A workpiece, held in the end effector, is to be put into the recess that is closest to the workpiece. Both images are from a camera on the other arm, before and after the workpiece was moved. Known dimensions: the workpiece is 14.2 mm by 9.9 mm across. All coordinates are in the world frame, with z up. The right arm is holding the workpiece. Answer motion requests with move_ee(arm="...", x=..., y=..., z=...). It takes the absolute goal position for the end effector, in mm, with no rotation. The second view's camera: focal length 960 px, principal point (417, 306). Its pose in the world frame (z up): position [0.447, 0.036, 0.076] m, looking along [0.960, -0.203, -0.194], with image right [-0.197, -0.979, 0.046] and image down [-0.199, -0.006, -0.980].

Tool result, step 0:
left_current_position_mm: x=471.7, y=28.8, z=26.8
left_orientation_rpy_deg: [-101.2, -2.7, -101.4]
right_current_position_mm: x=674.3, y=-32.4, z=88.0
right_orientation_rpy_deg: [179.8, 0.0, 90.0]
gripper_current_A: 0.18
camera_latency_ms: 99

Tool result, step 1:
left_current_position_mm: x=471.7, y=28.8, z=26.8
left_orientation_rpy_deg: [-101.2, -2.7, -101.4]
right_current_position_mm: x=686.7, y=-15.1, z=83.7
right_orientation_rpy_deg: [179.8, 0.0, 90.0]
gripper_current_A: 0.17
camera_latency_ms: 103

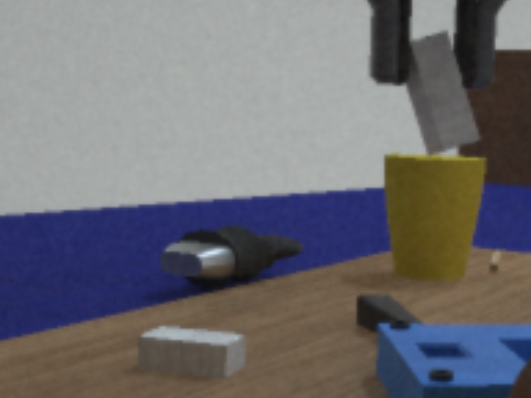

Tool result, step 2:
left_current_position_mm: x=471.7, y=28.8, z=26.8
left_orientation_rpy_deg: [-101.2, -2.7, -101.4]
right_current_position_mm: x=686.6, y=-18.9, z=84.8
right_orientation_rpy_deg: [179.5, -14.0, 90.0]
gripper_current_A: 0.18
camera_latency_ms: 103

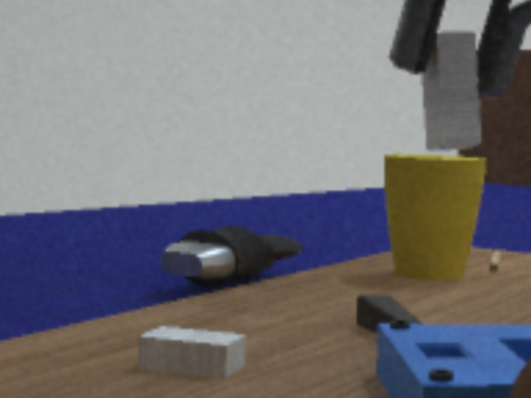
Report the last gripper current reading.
0.18 A
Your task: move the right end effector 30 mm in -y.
move_ee(arm="right", x=686.6, y=-48.9, z=84.8)
